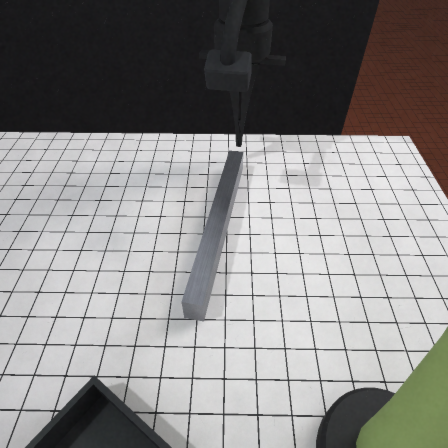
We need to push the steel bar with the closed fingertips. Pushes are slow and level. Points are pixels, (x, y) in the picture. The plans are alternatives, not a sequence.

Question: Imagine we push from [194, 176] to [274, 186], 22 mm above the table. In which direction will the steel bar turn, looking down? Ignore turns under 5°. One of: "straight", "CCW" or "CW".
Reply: CW

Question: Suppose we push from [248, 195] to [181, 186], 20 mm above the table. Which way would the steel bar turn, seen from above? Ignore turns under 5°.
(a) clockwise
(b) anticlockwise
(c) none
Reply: b

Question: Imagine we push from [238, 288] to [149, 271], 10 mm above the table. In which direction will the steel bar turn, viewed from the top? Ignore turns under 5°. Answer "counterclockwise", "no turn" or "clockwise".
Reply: clockwise
